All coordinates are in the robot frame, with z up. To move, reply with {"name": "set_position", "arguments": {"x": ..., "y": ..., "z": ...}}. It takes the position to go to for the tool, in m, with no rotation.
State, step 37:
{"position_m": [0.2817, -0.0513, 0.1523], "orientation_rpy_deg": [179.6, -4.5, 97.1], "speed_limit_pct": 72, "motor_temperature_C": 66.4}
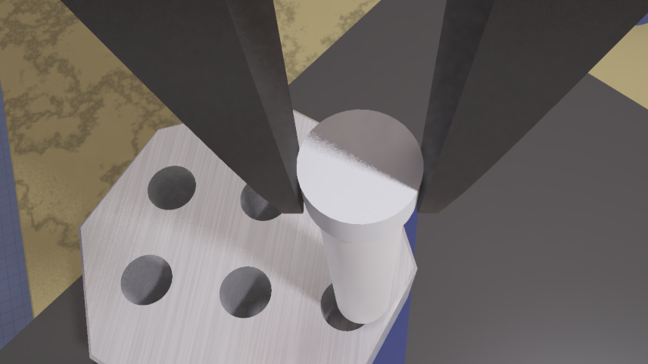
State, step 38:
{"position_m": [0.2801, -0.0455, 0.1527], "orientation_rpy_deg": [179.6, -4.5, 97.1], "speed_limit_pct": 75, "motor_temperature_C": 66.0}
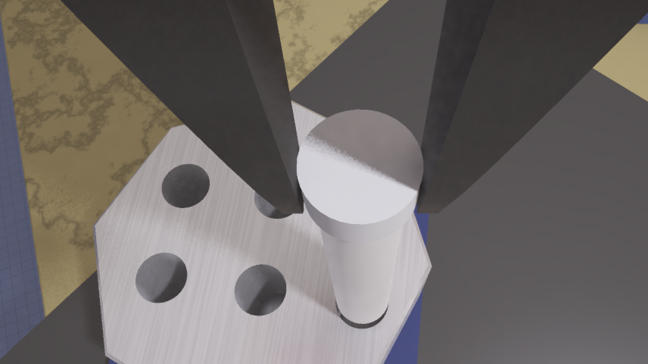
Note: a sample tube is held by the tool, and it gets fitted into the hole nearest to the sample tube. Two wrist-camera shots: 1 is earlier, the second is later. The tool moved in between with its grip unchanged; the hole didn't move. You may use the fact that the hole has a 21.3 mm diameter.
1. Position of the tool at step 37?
[0.2817, -0.0513, 0.1523]
